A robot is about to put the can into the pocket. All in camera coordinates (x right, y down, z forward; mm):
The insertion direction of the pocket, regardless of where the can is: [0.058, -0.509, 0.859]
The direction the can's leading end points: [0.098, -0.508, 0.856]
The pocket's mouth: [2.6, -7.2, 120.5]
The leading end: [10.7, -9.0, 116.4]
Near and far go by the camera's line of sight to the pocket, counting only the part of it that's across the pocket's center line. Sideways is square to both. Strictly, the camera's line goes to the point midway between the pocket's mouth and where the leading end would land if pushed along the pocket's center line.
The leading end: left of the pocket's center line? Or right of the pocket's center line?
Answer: Right
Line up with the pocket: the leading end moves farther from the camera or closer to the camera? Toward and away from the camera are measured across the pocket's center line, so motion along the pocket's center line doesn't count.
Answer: Farther
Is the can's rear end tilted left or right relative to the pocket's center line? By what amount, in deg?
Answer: Left, 2°
